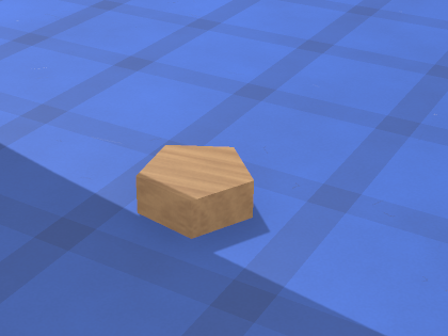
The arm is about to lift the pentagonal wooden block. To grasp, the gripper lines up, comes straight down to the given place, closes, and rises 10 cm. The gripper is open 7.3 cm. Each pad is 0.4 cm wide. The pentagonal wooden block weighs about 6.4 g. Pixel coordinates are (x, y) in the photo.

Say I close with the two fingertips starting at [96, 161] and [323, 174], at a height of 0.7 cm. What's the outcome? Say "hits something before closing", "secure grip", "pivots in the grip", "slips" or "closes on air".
secure grip
